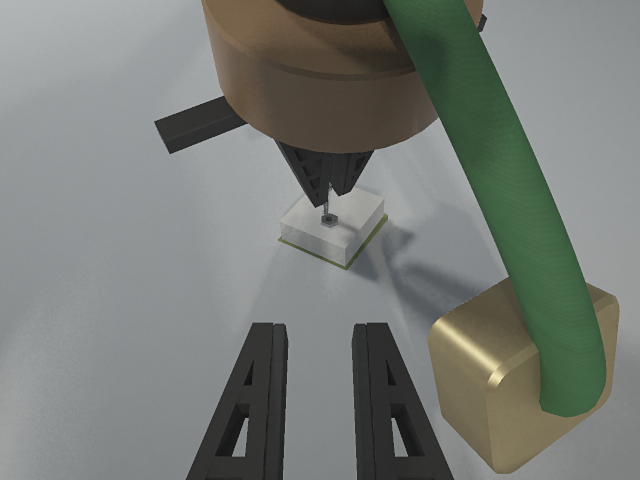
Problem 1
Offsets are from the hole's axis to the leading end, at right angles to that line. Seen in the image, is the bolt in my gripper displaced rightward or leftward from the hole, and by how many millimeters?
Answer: Leftward, 1.8 mm

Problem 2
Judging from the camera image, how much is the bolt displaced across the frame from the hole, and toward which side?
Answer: 1.8 mm toward the left

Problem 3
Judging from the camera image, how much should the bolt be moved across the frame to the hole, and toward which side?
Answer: 1.8 mm toward the right

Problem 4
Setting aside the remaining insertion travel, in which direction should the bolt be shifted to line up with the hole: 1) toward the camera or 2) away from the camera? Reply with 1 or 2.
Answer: 1

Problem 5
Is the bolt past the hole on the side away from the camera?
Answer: Yes

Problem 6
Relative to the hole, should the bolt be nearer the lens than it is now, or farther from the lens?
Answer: Nearer
